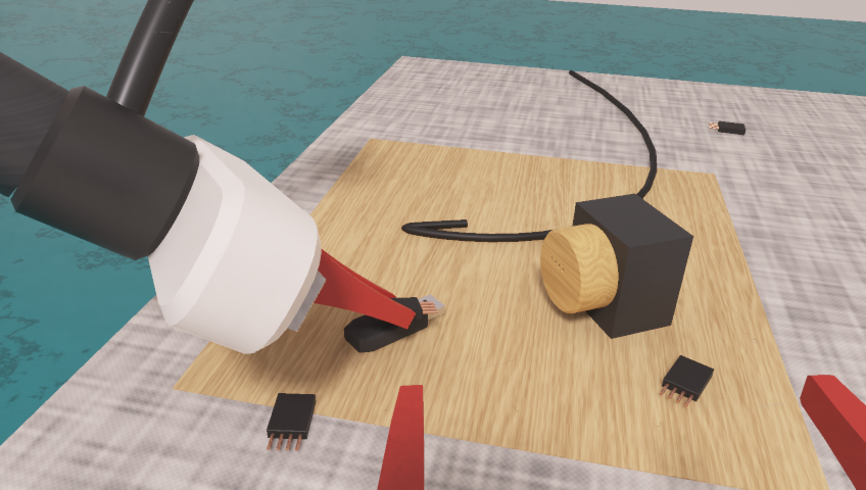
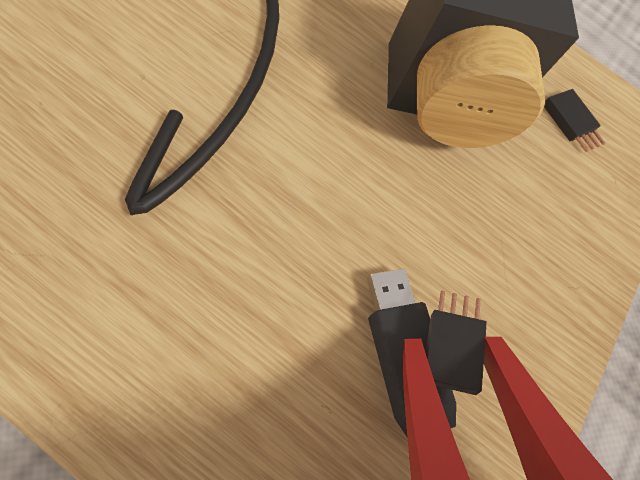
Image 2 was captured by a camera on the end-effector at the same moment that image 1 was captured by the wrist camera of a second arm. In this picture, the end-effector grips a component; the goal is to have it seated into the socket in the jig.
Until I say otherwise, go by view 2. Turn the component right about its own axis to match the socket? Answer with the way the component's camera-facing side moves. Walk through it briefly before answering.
Across its tip, its midline runs from (440, 291) to (480, 299)
Matched to the socket, that would run from (442, 289) to (478, 301)
So it's rolled about 13° left
So: Yes
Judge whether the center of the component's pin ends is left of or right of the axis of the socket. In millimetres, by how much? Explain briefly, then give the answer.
Tip at (460, 295), socket at (475, 108)
Gap along the axis ≈ 59.6 mm
Pushed straight in, it lands at (453, 130)
Its miss has a component of 22.8 px left
Scale that way ≈ 3.13 px/mm
Offset = 22.8 / 3.13 = 7.3 mm
So: Left, 7.3 mm
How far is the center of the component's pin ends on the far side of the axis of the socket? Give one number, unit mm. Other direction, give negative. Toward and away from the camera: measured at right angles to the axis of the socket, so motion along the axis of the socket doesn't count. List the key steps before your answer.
View 2: tip at (460, 295), socket at (475, 108)
View 1: tip at (435, 307), socket at (557, 264)
Let g be the gap along the axis, d the offset away from view 2's camera, and s the offset to the right in view 2
s ≈ -7.3 mm
In view 2 it looks 52.8 mm out along the axis: 0.78 g + 0.62 d + 0.02 s = 52.8
In view 1 it looks 9.3 mm across the axis (down is positive): 0.99 d + 0.11 s = 9.3
Solving: g = 59.8 mm, d = 10.2 mm
So: 10.2
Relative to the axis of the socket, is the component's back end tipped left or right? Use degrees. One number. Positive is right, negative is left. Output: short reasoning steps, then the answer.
Tip at (460, 295)
20 mm back along its center line: (453, 360)
If it were straight, that would be at (463, 363)
The difference has a component of 9.1 px left
At about 3.73 px/mm, that's 9.1 / 3.73 = 2.4 mm
Its back end leans asin(2.4 / 20) = 7° that way, so its tip points right
So: -7
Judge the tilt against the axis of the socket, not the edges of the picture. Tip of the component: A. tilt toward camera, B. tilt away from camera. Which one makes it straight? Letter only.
A
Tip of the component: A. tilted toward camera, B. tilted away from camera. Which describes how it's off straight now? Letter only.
B
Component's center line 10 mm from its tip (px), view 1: (413, 308)
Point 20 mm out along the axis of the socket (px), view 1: (518, 271)
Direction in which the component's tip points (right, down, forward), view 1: [0.98, -0.02, 0.19]
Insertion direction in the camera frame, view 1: [0.94, -0.15, 0.30]
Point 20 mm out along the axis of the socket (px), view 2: (478, 160)
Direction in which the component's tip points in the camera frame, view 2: [0.23, -0.85, 0.48]
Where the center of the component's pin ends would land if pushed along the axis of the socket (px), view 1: (552, 284)
